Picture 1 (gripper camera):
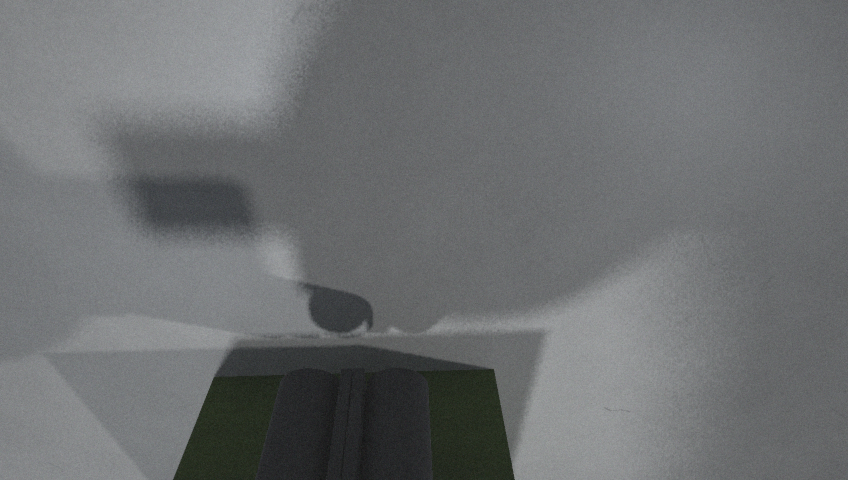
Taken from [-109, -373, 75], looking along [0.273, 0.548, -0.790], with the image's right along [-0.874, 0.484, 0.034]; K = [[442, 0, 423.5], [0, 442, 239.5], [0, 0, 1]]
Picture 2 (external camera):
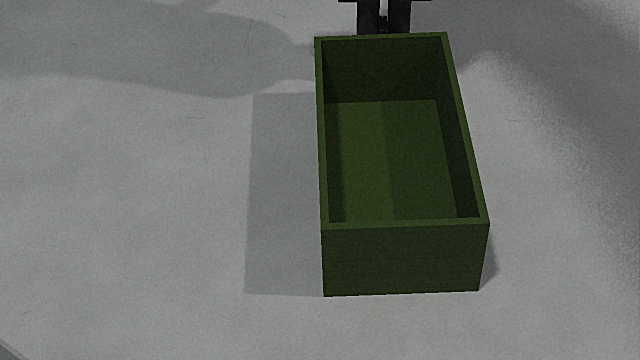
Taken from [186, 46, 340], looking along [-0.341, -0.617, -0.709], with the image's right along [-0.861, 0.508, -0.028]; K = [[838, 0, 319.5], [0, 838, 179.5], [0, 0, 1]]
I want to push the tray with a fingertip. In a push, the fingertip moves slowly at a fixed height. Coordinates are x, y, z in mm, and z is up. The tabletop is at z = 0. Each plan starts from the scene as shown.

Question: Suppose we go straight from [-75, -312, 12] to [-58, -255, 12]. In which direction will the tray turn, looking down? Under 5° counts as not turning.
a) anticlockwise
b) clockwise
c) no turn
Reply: b

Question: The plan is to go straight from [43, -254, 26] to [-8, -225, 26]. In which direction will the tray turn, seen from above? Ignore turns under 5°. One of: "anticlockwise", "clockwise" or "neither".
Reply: neither

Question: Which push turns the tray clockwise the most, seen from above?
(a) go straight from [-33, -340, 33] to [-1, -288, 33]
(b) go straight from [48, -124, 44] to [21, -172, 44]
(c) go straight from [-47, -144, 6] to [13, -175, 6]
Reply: (c)

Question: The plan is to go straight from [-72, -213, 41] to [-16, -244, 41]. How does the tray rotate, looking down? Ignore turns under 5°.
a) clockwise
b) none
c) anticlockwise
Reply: c

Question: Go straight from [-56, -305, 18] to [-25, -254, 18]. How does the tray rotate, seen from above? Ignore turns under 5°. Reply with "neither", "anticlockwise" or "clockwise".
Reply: neither

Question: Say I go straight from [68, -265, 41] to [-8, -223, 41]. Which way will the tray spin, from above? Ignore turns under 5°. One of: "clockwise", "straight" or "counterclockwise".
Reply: straight

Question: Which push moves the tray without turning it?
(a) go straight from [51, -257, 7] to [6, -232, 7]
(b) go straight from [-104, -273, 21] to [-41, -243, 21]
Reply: (a)

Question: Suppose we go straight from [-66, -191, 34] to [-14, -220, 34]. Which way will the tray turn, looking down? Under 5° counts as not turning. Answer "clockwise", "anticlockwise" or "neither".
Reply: neither

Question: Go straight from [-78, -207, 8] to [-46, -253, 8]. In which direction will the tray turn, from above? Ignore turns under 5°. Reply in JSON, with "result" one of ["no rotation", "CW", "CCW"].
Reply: {"result": "CCW"}

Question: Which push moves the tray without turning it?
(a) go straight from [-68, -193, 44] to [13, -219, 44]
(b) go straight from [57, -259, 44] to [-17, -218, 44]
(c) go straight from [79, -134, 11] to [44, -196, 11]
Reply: (b)
